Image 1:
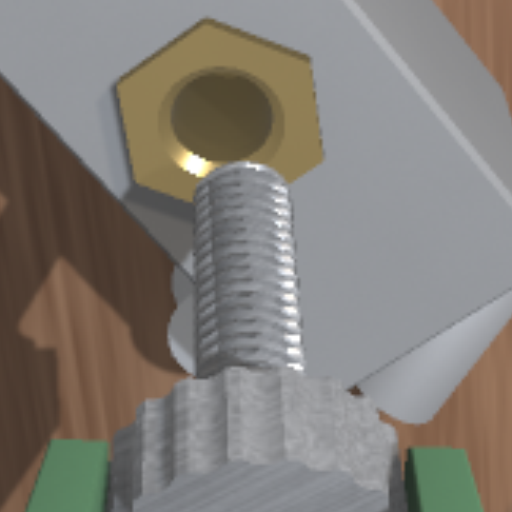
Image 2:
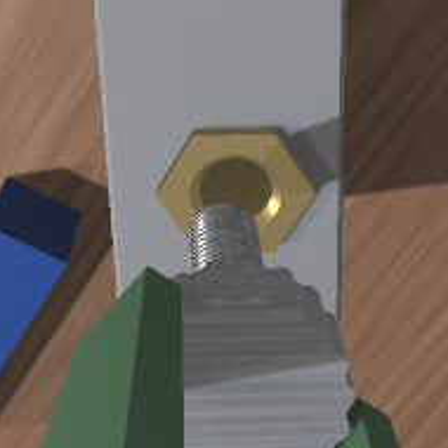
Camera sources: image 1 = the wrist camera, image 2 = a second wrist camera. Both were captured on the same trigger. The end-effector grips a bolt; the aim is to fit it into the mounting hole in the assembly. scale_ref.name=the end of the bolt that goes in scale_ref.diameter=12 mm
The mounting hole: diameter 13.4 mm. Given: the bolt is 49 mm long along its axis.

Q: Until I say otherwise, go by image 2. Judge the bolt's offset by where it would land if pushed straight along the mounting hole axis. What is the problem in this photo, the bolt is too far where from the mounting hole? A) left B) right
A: A
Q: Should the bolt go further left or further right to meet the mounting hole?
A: right
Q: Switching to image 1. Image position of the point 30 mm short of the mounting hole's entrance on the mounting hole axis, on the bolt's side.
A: (210, 253)
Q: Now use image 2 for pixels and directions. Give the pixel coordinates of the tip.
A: (222, 234)
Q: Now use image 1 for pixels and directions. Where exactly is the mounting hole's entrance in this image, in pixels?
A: (221, 124)
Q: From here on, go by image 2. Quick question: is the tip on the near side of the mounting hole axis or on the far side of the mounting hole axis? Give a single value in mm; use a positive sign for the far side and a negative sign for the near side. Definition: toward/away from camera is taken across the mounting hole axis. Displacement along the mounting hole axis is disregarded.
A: -2.7
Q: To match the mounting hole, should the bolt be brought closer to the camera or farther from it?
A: Farther
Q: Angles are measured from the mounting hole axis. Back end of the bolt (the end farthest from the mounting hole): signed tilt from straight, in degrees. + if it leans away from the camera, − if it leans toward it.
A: -11°
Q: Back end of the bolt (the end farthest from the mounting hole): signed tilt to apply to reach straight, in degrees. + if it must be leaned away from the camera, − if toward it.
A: 11°
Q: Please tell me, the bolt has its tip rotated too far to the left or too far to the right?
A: Too far to the left.
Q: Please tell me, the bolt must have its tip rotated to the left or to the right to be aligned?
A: To the right.
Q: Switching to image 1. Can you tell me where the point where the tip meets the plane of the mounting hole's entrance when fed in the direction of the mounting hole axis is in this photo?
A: (245, 132)
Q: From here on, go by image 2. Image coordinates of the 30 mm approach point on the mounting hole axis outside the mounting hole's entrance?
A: (231, 303)
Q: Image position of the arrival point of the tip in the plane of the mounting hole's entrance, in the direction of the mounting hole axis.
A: (225, 181)
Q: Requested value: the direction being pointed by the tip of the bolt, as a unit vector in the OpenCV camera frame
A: [-0.07, -0.19, 0.98]
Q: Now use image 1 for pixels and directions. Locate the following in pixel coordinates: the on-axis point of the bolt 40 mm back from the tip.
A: (254, 477)
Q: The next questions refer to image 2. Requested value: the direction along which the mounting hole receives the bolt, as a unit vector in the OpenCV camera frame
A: [0.00, -0.38, 0.93]
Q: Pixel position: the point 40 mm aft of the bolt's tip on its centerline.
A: (235, 364)
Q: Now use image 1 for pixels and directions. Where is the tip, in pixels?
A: (242, 195)
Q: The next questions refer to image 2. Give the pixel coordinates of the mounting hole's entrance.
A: (235, 194)
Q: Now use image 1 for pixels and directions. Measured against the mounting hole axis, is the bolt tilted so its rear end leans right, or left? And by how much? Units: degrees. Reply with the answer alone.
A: Right, 4°
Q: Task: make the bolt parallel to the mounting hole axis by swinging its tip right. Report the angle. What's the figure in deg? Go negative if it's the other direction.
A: +4
